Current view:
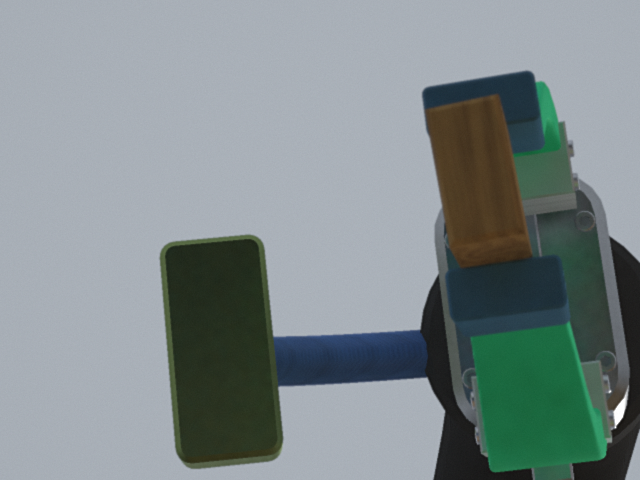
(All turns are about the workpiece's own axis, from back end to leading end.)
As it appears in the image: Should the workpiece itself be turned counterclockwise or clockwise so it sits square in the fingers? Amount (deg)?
Clockwise, 3°

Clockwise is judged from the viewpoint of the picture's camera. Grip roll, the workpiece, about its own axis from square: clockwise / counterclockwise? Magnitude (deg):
Counterclockwise, 3°

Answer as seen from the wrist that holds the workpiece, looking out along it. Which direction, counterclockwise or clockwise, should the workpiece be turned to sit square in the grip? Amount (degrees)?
Counterclockwise, 3°

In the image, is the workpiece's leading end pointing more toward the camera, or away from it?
Toward

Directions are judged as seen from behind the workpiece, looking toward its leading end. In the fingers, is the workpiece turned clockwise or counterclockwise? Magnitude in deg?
Clockwise, 3°
